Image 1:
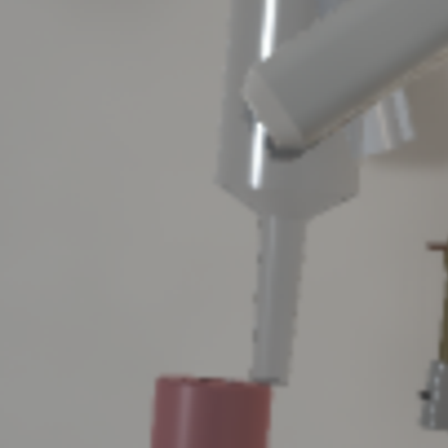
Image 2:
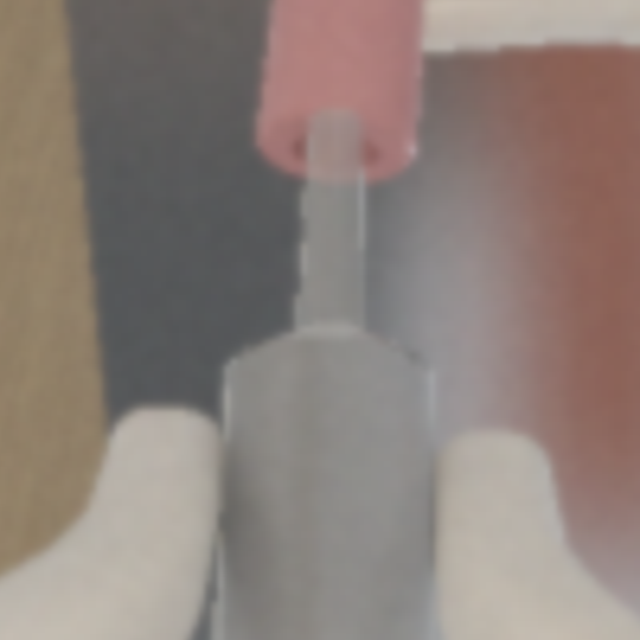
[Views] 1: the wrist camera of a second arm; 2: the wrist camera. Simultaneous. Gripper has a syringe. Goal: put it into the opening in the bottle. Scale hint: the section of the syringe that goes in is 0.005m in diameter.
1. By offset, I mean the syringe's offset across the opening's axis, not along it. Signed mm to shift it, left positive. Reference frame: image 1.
6 mm
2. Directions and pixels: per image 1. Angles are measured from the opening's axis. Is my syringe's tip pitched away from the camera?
Yes.
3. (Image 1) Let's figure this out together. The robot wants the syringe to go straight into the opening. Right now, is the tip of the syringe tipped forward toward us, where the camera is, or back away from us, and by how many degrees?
Back away from us, 4 degrees.
